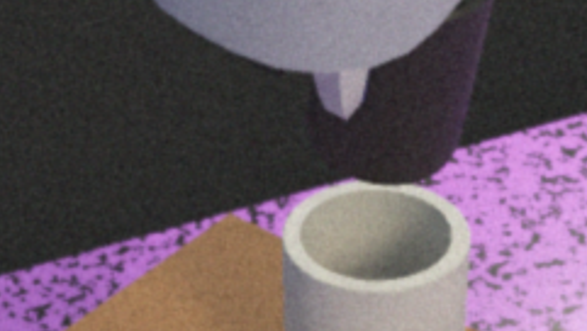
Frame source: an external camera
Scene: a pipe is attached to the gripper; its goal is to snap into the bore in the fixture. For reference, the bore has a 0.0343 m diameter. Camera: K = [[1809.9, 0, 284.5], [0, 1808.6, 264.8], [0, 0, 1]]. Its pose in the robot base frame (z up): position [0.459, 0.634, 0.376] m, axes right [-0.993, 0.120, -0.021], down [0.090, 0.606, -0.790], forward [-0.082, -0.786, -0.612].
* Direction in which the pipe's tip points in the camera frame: [-0.08, 0.59, 0.81]
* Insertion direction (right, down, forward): [0.02, 0.79, 0.61]
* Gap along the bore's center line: 30.1 mm
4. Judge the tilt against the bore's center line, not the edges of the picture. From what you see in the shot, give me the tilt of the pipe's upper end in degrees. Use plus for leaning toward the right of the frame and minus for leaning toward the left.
6°
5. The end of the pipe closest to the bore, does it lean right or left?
It leans left.
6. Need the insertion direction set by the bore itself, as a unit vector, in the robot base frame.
[0.00, 0.00, -1.00]
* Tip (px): (382,125)
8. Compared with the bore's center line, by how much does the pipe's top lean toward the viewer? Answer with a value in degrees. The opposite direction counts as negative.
16
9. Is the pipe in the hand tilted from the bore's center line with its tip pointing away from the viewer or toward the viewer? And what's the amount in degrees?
16 deg away
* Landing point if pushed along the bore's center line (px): (381,238)
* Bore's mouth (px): (375,233)
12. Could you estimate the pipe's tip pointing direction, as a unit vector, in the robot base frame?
[0.07, -0.29, -0.96]
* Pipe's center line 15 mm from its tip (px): (391,78)
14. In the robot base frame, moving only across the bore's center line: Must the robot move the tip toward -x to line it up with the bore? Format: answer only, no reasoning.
No
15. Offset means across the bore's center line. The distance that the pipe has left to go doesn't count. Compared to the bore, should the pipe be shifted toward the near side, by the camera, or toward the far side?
Toward the far side, 1.7 mm.
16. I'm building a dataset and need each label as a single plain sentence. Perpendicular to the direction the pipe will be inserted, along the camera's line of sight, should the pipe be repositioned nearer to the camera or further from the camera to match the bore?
It should be repositioned further from the camera.
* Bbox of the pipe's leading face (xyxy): [305, 67, 459, 185]
